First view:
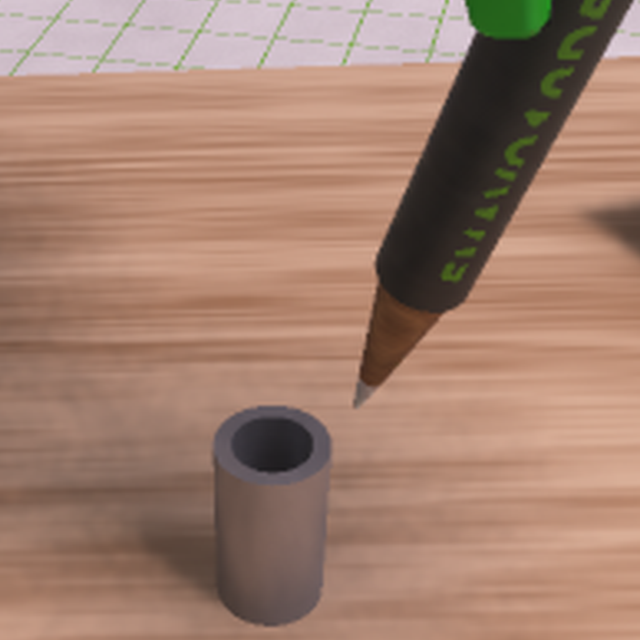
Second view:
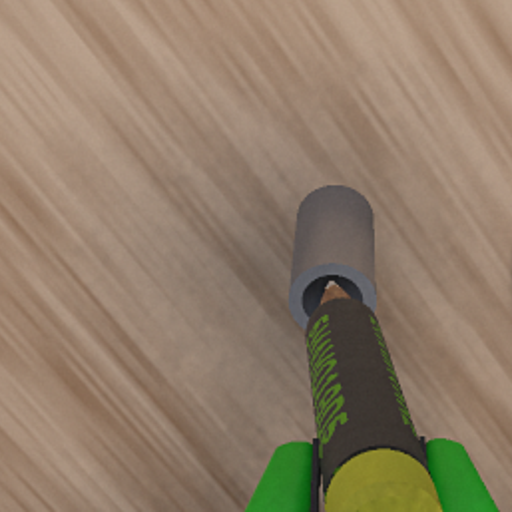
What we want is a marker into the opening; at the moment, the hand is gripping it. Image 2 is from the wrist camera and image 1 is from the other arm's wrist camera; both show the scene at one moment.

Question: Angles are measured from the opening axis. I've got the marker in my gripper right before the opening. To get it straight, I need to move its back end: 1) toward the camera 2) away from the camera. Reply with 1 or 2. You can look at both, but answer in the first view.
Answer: 2

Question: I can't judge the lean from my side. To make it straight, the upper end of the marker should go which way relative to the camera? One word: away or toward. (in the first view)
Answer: away

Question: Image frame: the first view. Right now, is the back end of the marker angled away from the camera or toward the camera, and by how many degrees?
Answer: Toward the camera, 13 degrees

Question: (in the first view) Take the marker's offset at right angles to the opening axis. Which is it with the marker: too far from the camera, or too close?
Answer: Too close to the camera, 6.1 mm.

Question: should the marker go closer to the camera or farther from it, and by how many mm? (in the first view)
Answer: farther from the camera, 6.1 mm

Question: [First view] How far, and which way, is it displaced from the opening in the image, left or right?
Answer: 11.5 mm right

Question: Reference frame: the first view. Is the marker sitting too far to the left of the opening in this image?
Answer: No

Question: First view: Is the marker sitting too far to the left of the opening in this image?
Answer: No

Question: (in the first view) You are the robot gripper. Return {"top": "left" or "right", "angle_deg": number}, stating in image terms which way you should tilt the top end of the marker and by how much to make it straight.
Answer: {"top": "left", "angle_deg": 13}

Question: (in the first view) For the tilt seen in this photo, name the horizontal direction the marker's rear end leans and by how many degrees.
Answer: Right, 13°

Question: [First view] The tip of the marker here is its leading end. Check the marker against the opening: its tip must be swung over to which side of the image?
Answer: Right
